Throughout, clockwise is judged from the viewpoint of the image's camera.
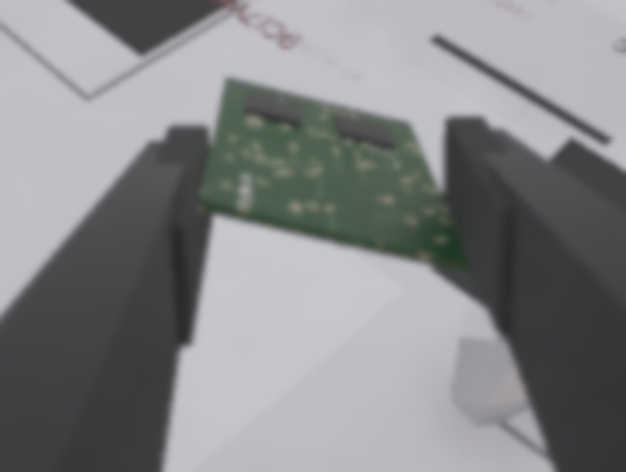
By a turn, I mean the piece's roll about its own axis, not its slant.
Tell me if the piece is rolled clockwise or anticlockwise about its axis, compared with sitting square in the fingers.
clockwise
